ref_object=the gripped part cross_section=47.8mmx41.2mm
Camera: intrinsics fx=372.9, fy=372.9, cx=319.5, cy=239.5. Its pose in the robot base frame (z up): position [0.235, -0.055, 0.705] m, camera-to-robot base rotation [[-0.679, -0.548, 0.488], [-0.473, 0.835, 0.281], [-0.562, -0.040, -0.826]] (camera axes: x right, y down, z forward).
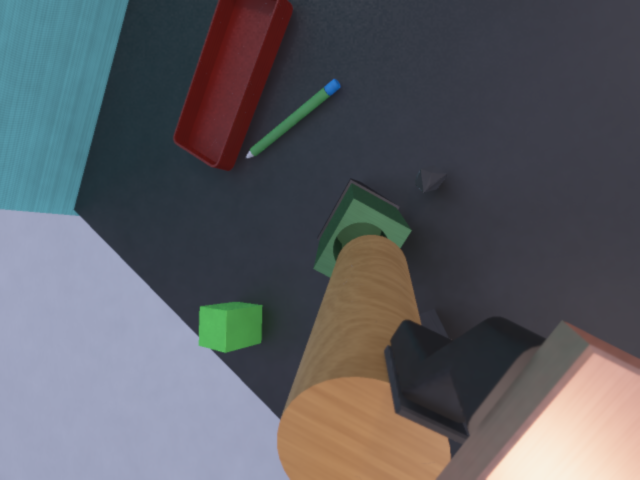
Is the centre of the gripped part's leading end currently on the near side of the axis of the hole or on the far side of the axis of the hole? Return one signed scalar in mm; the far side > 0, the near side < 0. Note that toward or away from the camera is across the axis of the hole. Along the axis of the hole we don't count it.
-5.6
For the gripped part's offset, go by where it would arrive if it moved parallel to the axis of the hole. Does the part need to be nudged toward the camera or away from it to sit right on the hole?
Away from it
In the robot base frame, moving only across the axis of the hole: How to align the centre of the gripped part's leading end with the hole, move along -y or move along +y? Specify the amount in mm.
+y, 7.0 mm
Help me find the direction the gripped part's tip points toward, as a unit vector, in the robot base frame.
[0.50, -0.01, -0.86]
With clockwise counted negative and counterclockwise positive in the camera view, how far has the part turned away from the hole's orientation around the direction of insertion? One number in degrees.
+1.9°
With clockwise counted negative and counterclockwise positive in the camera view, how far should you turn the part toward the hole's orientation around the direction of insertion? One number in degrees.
-1.9°
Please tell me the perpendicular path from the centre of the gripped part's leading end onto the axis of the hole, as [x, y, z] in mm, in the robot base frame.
[-0.3, 7.0, -0.2]
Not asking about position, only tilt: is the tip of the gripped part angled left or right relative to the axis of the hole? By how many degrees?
right, 4.7°
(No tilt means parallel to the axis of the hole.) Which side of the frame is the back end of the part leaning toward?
Left
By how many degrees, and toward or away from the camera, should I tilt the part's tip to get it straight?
2.8 degrees, toward the camera.
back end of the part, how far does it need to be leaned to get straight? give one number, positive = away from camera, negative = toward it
+2.8°
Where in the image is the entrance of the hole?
(361, 249)
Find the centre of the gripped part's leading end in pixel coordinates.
(371, 269)
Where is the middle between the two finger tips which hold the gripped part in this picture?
(365, 429)
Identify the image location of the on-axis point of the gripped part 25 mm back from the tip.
(370, 285)
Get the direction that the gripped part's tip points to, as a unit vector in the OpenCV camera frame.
[0.15, -0.25, 0.96]
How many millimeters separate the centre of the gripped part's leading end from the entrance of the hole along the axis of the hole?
55.1 mm
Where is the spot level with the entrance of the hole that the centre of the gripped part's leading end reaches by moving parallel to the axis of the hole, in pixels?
(365, 241)
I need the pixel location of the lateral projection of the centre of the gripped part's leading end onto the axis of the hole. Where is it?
(365, 279)
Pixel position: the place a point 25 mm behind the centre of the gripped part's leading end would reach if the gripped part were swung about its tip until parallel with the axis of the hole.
(374, 286)
